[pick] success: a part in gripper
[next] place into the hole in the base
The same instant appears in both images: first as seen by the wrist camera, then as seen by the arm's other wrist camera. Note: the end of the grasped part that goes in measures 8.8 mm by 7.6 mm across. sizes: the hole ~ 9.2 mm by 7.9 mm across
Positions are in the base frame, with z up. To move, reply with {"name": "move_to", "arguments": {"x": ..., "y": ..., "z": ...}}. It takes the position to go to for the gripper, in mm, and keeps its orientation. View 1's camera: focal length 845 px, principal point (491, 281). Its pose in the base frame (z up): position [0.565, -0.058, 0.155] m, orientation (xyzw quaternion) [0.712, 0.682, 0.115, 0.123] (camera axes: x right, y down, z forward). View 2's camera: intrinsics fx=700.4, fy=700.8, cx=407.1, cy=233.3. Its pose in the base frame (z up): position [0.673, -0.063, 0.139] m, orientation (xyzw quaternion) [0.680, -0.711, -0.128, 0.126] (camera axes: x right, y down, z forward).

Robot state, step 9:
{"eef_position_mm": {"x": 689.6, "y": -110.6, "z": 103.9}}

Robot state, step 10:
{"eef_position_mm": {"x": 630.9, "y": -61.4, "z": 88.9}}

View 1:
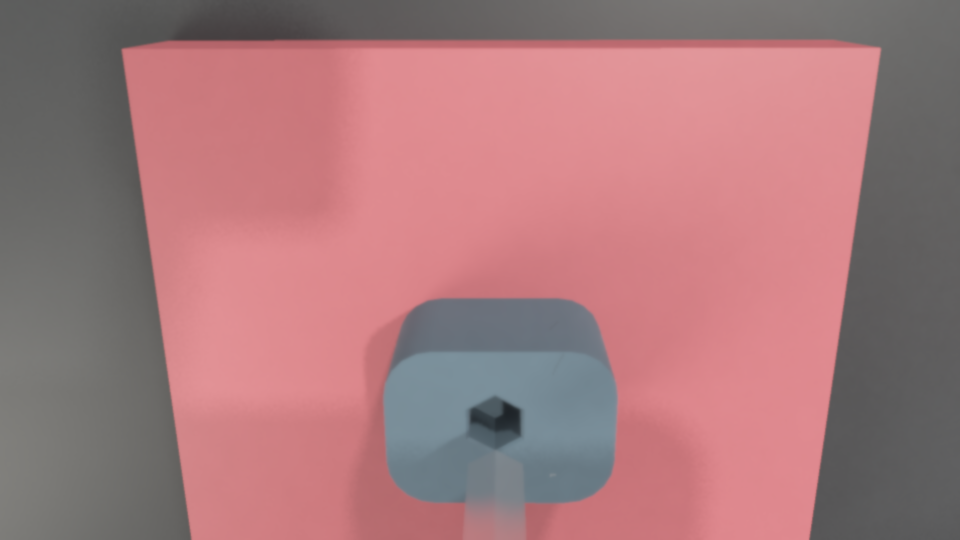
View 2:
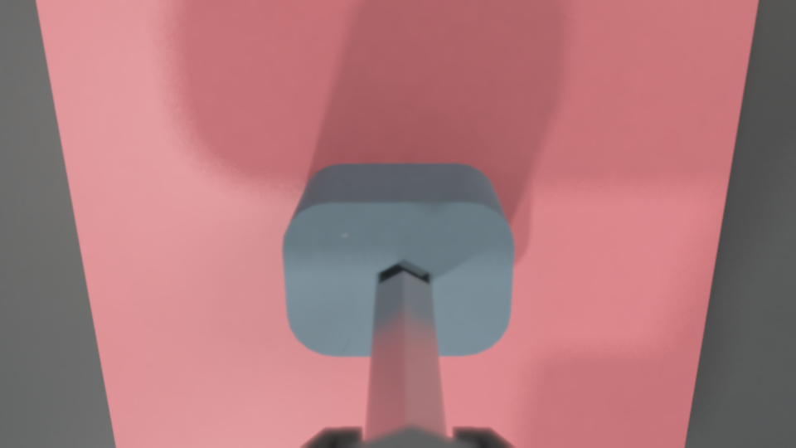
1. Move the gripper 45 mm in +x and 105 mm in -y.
{"name": "move_to", "arguments": {"x": 675.9, "y": -166.4, "z": 88.9}}
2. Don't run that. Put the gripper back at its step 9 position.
{"name": "move_to", "arguments": {"x": 689.6, "y": -110.6, "z": 103.9}}
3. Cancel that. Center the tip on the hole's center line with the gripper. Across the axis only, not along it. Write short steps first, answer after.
Now at {"x": 630.9, "y": -61.4, "z": 88.9}
Move by {"x": -2.8, "y": 0.0, "z": 0.0}
x: 630.9 - 2.8 = 628.1
y: -61.4 + 0.0 = -61.4
z: 88.9 + 0.0 = 88.9
So: {"name": "move_to", "arguments": {"x": 628.1, "y": -61.4, "z": 88.9}}
